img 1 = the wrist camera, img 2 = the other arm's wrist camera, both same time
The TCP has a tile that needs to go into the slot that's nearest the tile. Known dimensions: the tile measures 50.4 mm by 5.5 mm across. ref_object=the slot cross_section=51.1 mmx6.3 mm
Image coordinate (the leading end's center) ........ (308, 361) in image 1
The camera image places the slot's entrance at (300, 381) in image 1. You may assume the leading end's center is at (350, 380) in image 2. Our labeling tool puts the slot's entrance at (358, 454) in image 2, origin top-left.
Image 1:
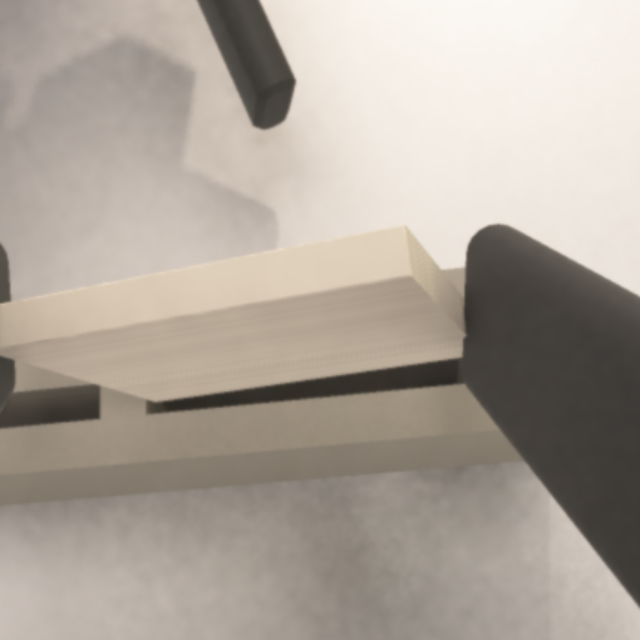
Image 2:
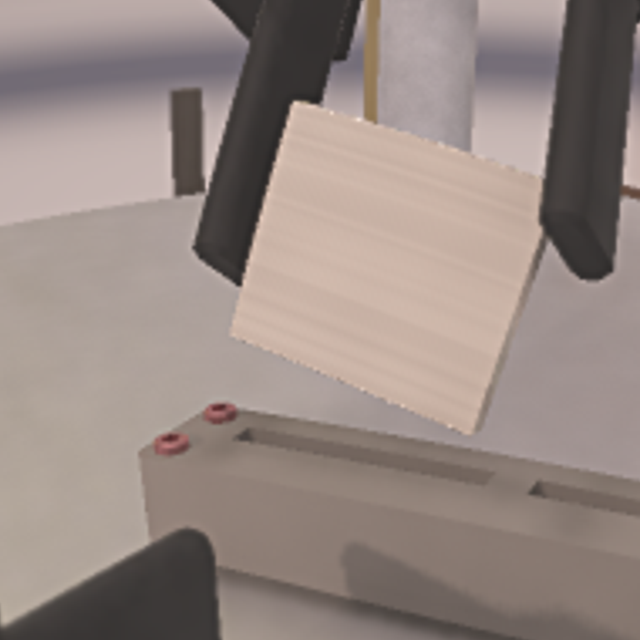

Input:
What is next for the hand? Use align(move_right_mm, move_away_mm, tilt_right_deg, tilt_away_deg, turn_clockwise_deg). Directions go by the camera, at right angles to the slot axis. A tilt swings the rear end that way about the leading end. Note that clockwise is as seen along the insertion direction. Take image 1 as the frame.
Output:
align(-1.9, 2.2, 15, 7, -1)
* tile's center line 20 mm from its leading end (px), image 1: (260, 335)
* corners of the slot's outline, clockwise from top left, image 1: (145, 378), (460, 346), (466, 383), (145, 414)
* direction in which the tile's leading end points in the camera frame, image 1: [0.40, 0.23, 0.89]
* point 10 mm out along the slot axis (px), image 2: (357, 403)
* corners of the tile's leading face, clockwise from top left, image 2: (229, 335), (245, 331), (481, 430), (470, 437)
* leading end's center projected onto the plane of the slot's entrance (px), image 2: (351, 448)
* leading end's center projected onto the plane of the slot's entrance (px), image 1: (316, 390)
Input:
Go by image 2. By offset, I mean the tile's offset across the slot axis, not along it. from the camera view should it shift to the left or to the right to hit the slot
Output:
to the right
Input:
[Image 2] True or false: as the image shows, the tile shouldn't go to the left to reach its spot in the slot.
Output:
True
